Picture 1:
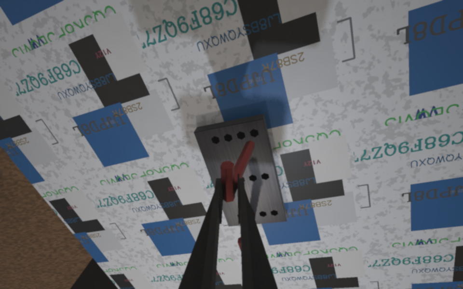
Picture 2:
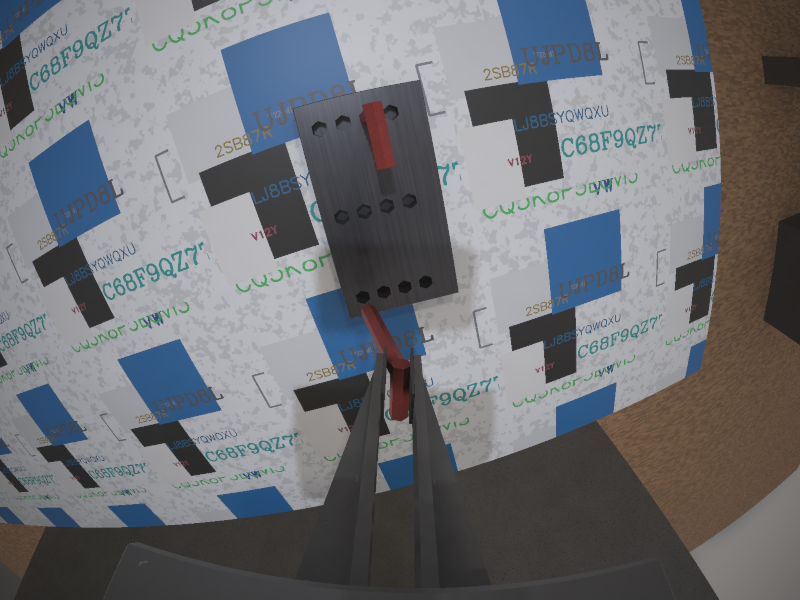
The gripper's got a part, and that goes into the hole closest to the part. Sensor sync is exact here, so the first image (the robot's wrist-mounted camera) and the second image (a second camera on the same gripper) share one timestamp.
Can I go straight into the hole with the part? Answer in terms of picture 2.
No. Swing the part's back end 8.6° left, pivoting on its tip. Roll it 14.3° counterclockwise, as seen from its back end. Shift the part 2 mm left and 1 mm away from the camera. Then guide it straight in.
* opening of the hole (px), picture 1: (254,133)
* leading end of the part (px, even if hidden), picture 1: (250,144)
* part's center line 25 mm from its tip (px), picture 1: (243,159)
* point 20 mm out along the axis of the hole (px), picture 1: (252,142)
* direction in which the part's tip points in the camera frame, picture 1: [0.29, -0.49, 0.82]
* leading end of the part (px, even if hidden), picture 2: (368,310)
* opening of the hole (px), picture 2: (363,297)
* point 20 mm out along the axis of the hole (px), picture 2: (364,311)
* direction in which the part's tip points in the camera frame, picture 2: [-0.28, -0.37, 0.89]
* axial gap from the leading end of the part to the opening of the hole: 21 mm
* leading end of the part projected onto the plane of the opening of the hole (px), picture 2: (366,295)
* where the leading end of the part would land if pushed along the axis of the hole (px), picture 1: (252,134)
